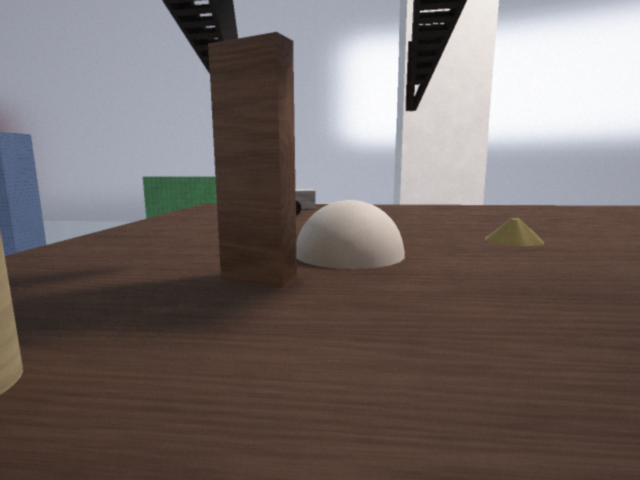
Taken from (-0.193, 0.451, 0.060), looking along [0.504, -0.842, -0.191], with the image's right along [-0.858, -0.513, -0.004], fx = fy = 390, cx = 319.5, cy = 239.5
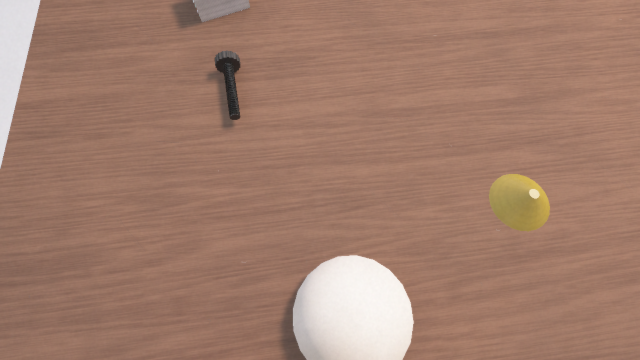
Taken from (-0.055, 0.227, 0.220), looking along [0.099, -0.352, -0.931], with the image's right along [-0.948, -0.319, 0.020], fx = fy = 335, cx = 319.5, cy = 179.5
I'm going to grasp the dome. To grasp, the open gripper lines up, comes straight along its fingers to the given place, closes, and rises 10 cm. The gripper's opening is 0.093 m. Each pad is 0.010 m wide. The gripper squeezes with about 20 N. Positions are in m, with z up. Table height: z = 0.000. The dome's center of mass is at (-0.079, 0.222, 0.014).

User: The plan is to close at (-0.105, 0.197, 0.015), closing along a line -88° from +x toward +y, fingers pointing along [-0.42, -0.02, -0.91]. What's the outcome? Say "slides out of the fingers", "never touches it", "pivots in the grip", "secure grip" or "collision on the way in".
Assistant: collision on the way in
